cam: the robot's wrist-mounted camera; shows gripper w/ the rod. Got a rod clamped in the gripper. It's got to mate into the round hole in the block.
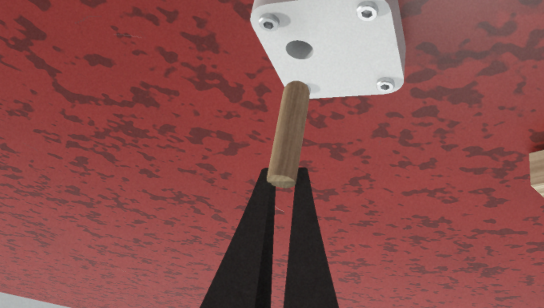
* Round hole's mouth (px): [299, 50]
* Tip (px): [298, 83]
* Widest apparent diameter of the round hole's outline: 28 px
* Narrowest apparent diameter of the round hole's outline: 19 px
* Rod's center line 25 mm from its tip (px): [283, 166]
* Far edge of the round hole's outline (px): [298, 59]
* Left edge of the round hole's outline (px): [285, 47]
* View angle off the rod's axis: 54°
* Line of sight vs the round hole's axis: 51°
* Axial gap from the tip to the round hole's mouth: 12.0 mm
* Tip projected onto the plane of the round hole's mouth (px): [304, 48]
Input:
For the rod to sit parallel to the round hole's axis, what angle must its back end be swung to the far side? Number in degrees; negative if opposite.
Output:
0
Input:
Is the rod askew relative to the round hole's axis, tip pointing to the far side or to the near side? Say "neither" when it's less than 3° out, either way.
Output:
neither
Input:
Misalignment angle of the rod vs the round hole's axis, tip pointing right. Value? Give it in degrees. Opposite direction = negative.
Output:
0
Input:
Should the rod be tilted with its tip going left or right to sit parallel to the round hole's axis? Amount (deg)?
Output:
0°
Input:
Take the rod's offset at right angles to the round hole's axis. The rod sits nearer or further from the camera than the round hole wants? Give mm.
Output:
Nearer, 1.1 mm.
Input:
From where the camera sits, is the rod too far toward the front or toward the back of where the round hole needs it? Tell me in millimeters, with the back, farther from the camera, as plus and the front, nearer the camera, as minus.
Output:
-1.1 mm
